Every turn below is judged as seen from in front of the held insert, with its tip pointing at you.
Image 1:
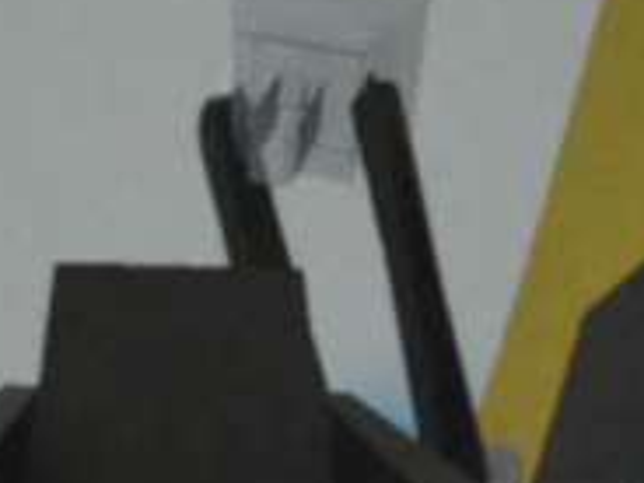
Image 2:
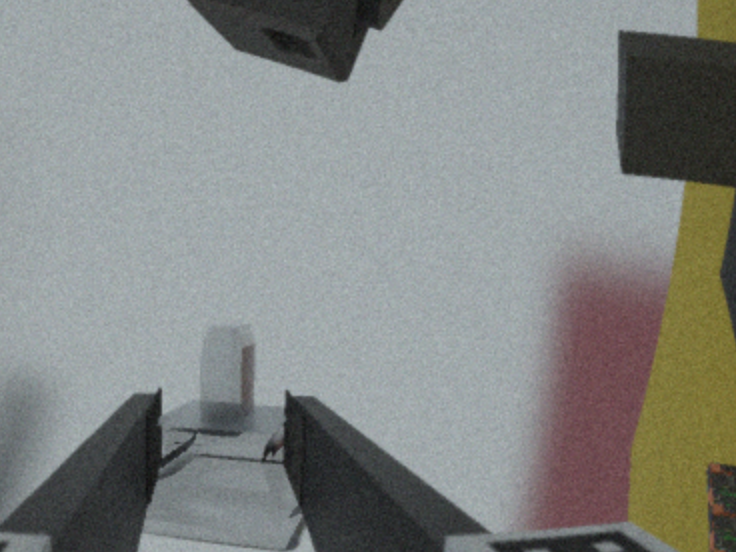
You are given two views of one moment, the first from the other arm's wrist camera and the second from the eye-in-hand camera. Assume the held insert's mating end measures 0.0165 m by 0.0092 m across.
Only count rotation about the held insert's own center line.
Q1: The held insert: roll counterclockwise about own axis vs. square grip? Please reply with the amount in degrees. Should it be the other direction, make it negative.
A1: -17

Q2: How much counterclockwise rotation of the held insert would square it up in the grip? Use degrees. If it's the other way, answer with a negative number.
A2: 17
